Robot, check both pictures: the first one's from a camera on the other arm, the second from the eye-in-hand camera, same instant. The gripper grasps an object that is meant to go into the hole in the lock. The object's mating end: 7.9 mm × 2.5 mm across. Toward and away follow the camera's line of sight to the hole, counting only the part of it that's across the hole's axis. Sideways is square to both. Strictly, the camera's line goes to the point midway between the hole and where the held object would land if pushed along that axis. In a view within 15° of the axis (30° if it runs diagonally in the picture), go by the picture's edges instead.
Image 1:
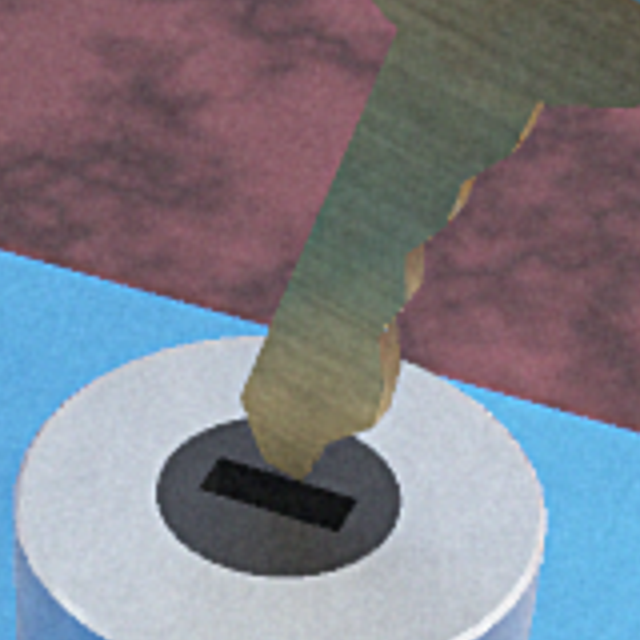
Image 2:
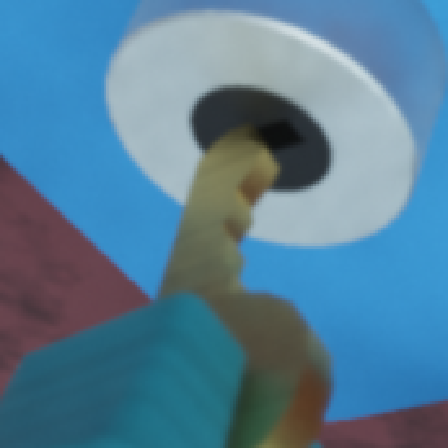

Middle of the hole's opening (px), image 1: (278, 494)
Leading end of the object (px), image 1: (291, 460)
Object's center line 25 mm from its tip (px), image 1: (454, 105)
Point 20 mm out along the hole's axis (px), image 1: (298, 205)
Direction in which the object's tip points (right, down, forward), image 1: [-0.25, 0.69, 0.68]
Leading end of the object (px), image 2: (247, 137)
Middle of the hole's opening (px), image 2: (261, 140)
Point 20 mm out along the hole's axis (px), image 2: (197, 299)
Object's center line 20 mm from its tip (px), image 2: (212, 264)
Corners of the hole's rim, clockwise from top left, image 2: (216, 139), (286, 118), (306, 141), (237, 162)
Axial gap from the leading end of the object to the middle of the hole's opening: 1.3 mm
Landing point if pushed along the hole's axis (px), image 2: (251, 128)
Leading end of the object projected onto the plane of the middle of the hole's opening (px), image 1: (290, 477)
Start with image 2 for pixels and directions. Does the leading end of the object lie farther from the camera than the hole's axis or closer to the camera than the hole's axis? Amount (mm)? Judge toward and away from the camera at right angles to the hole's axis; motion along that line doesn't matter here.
Closer, 1.1 mm
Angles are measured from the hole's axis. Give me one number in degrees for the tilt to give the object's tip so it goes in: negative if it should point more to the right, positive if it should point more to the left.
-4°
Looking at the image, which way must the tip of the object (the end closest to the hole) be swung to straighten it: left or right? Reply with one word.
right
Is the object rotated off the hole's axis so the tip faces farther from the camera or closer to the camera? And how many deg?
Farther, 15 deg
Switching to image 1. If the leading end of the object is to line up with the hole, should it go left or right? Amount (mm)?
Left, 0.6 mm
